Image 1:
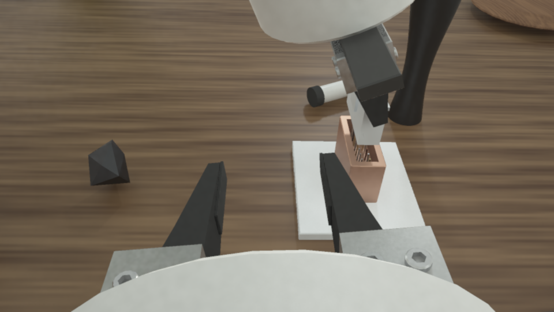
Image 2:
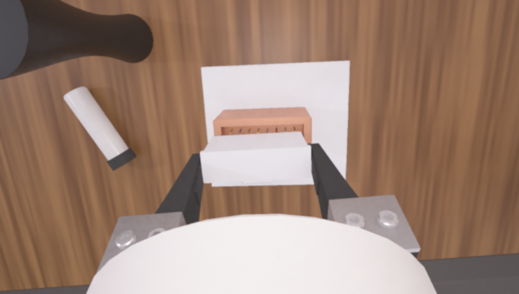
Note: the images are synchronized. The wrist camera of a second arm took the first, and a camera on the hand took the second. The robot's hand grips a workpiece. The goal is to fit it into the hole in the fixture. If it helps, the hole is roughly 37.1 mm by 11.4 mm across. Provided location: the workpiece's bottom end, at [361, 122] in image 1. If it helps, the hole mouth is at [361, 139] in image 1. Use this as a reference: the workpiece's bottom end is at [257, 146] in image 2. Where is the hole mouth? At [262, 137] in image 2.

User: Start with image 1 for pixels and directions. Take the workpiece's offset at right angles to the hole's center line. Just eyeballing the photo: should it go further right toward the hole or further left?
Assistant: It should go further right.
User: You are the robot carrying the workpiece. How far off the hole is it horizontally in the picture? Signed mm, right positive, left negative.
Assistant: -1.6 mm
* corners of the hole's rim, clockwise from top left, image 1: [346, 118], [366, 119], [378, 161], [356, 161]
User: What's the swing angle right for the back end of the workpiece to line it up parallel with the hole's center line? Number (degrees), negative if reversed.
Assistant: -1
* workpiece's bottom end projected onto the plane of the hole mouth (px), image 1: [359, 137]
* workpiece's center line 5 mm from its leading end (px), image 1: [363, 114]
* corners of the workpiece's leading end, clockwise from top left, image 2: [212, 136], [300, 131], [301, 156], [215, 160]
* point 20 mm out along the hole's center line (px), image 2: [260, 150]
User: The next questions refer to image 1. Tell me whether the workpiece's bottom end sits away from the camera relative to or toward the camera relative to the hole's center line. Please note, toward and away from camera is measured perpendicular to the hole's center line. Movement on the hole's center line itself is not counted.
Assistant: away
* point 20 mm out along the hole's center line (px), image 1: [367, 108]
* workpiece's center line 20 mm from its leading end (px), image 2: [256, 161]
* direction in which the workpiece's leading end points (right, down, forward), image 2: [0.01, -0.28, 0.96]
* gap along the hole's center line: 9.7 mm
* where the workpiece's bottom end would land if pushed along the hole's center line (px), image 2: [258, 140]
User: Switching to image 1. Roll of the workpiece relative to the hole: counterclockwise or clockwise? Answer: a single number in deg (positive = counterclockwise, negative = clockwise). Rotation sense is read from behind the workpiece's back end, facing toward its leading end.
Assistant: 1
